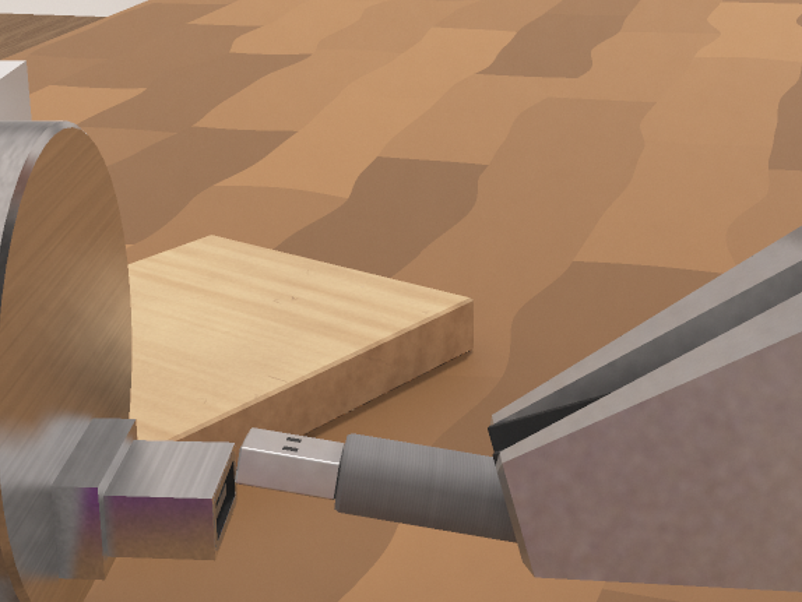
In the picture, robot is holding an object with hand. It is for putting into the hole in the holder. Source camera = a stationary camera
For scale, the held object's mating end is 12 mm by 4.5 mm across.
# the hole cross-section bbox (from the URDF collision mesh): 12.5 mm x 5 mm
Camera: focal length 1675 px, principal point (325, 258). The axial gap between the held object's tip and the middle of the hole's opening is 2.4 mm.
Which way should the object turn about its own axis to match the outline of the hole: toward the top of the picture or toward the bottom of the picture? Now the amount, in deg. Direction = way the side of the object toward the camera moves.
Down, 13 deg
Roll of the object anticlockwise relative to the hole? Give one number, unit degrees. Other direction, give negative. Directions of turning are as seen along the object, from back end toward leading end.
-13
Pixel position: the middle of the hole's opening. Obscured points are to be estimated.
(225, 499)
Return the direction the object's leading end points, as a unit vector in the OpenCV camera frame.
[-0.99, -0.16, 0.04]
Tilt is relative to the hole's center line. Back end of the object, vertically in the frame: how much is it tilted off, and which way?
8°, down
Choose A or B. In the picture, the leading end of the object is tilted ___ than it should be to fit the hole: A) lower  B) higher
B
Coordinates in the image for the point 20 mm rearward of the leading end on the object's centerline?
(406, 482)
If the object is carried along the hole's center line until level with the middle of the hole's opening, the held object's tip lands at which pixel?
(223, 454)
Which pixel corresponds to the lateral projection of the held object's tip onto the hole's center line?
(244, 500)
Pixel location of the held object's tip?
(242, 454)
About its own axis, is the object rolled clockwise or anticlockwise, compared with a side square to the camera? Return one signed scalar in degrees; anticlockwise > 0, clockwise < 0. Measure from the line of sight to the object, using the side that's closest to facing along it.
13
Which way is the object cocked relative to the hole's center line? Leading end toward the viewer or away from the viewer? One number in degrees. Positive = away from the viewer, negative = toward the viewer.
-6
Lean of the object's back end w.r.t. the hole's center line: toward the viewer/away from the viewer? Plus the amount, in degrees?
Away, 6 deg
